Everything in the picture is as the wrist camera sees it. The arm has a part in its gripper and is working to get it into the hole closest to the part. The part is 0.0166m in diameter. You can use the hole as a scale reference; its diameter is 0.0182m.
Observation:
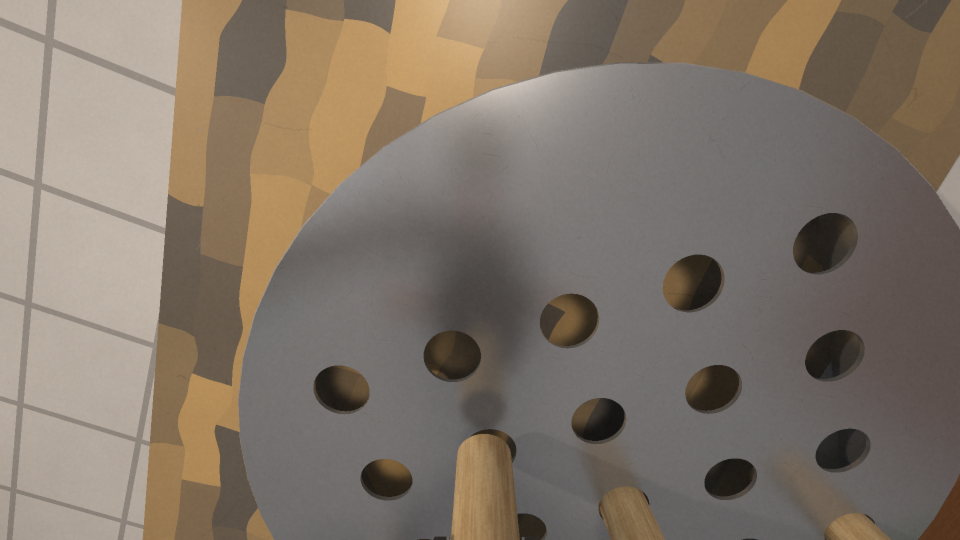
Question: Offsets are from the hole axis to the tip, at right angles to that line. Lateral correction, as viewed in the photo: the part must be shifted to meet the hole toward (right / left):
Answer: Right
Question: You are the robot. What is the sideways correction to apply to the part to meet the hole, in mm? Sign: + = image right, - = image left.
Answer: +1.9 mm
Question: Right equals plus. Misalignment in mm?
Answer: -1.9 mm
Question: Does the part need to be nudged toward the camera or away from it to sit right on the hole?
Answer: Away from it
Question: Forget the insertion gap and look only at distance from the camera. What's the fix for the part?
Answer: Move it away from the camera.
